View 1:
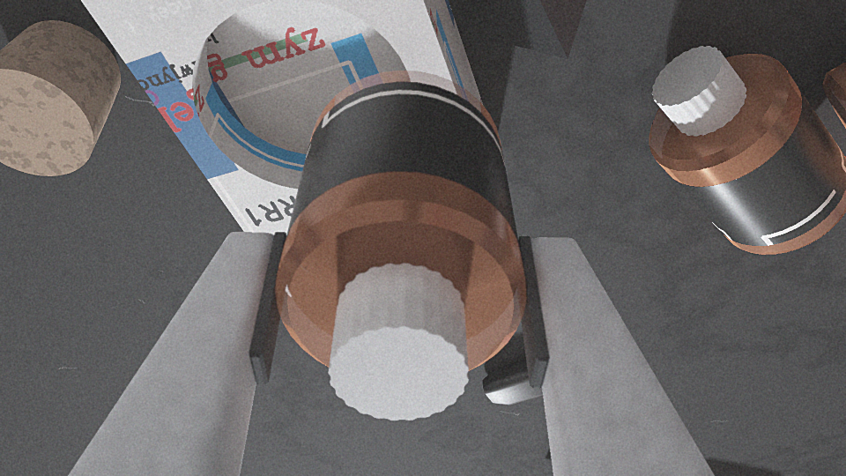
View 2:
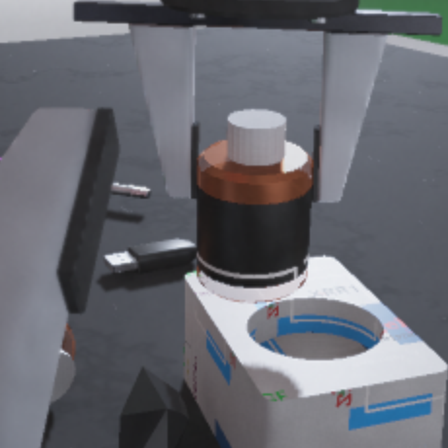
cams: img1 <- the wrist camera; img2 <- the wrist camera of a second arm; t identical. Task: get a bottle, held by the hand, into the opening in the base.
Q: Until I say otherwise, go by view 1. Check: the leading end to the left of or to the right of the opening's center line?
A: right
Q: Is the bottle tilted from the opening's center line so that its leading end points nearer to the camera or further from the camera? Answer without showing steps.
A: further
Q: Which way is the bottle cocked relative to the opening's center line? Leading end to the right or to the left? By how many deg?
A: right, 1.0°
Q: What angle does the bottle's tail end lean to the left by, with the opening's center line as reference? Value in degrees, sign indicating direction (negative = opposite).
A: +1.0
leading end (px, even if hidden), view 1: [406, 154]
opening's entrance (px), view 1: [304, 105]
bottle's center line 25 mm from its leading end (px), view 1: [403, 233]
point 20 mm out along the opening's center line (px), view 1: [292, 162]
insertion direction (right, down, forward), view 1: [0.00, -0.68, 0.73]
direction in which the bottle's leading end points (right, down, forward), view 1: [0.00, -0.61, 0.79]
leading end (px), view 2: [252, 278]
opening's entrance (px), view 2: [315, 326]
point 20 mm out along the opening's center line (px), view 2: [317, 271]
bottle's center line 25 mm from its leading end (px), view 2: [254, 208]
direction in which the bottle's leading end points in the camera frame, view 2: [-0.05, 0.94, 0.33]
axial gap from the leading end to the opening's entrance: 17.1 mm
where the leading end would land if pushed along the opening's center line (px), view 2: [250, 325]
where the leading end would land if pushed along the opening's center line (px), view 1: [407, 105]
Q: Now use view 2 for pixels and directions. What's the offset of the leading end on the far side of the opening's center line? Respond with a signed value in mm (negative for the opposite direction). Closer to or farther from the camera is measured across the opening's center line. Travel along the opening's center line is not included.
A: -0.6
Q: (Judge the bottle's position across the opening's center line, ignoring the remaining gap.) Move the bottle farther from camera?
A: Yes
